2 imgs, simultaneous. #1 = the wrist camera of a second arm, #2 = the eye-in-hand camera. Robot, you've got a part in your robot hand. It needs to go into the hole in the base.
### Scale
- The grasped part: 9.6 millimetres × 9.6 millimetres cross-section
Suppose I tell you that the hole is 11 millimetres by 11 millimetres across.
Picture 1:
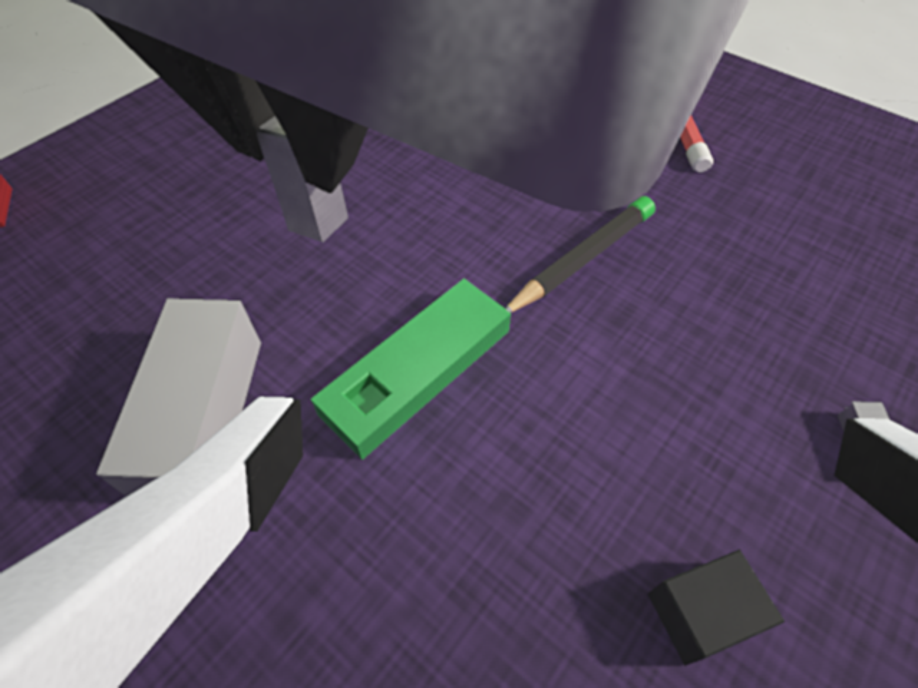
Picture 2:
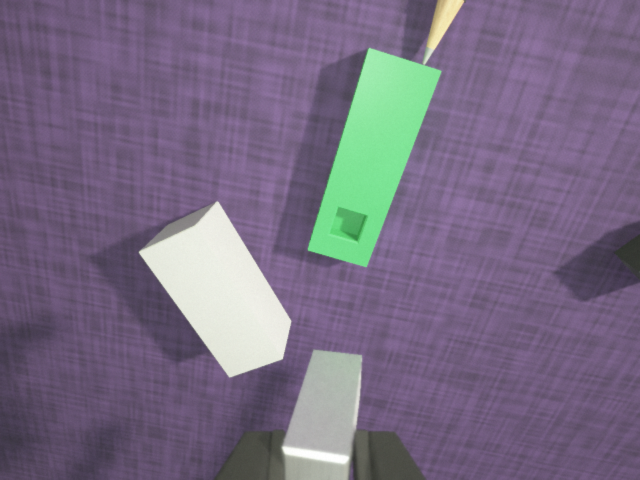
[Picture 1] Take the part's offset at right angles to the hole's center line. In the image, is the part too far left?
Yes
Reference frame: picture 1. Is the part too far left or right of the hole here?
left
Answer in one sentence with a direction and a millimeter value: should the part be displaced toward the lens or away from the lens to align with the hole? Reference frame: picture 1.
It should be displaced 0.7 mm toward the lens.
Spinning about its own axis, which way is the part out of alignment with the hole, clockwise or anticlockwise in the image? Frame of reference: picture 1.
It's out anticlockwise.
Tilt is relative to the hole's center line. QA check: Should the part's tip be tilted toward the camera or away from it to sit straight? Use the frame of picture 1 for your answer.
The tip should be tilted 7° away from the camera.
